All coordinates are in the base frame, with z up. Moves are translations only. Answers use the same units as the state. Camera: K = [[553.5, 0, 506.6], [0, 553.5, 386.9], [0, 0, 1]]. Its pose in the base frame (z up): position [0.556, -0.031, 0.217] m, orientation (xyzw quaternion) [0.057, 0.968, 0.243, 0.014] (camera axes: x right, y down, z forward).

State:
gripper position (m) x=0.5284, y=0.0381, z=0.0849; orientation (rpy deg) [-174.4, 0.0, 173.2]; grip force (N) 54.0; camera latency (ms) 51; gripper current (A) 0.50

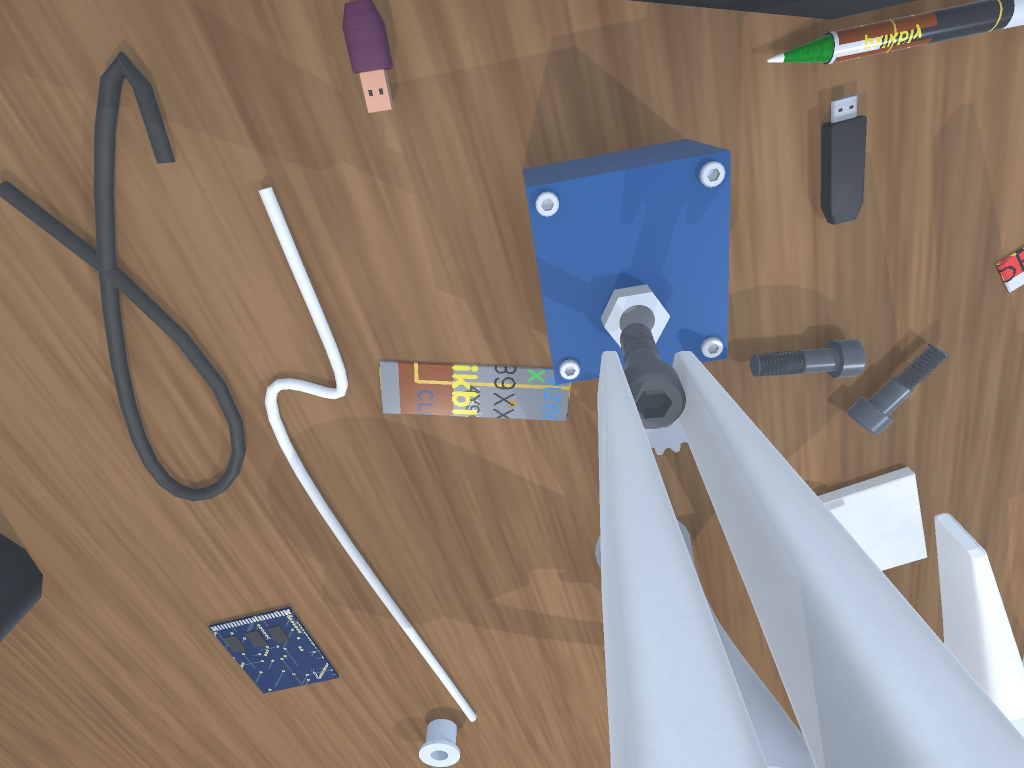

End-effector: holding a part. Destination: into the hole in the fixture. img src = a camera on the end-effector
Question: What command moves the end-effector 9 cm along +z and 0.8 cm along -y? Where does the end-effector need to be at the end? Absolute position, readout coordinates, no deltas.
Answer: x=0.5284, y=0.0301, z=0.1749

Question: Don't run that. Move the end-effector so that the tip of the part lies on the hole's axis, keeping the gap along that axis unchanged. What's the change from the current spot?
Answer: x=-0.0018, y=-0.0023, z=0.0000
